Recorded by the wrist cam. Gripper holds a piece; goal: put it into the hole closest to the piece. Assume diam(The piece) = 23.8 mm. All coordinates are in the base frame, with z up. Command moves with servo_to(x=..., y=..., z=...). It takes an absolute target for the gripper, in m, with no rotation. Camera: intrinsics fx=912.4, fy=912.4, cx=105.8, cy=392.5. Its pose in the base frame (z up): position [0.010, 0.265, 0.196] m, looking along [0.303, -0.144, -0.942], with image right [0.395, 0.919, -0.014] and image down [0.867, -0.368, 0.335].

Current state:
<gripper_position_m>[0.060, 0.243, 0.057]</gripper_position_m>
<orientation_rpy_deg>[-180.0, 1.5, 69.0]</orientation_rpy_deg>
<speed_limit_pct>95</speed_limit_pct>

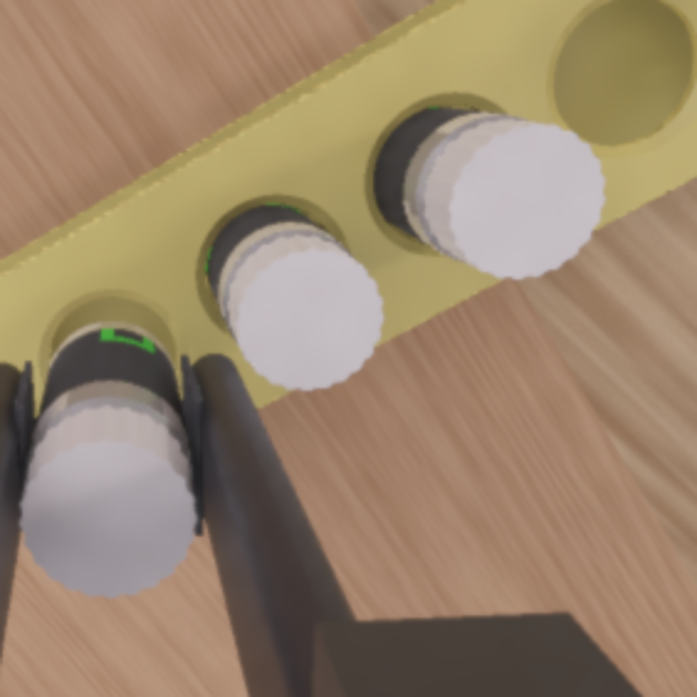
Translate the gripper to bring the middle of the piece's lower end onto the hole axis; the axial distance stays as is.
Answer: servo_to(x=0.060, y=0.243, z=0.057)
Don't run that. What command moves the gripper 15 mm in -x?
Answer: servo_to(x=0.045, y=0.243, z=0.057)
